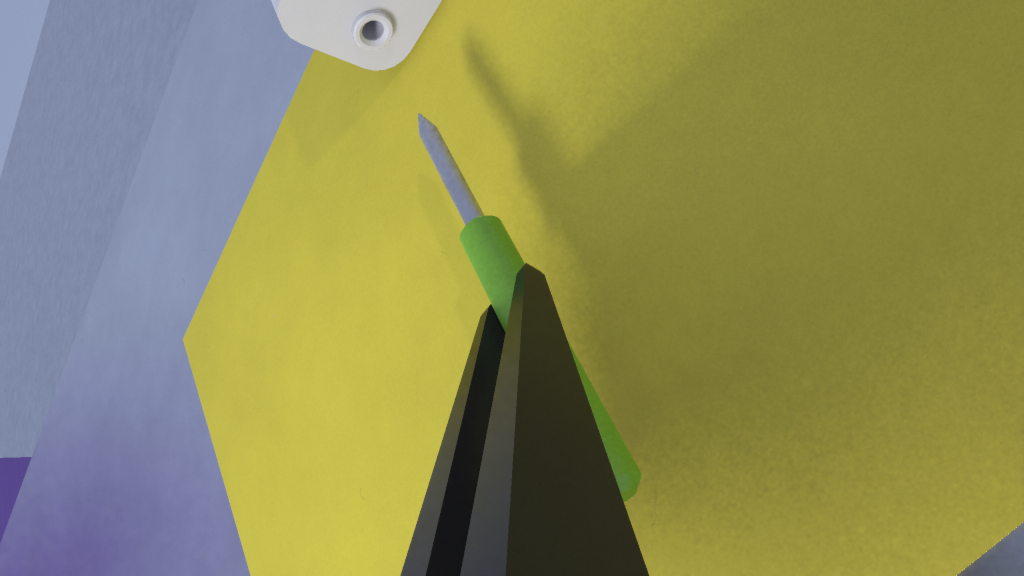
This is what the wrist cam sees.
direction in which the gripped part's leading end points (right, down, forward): [-0.39, -0.74, 0.55]
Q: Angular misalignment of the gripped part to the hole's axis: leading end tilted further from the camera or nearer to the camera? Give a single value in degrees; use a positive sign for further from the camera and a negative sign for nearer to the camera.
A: 0
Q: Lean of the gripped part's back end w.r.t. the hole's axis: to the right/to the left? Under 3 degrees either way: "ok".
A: ok
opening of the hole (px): (374, 32)
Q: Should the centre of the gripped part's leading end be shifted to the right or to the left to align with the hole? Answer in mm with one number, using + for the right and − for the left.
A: -0.2
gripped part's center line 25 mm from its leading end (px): (456, 184)
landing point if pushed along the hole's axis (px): (375, 32)
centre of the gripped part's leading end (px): (419, 114)
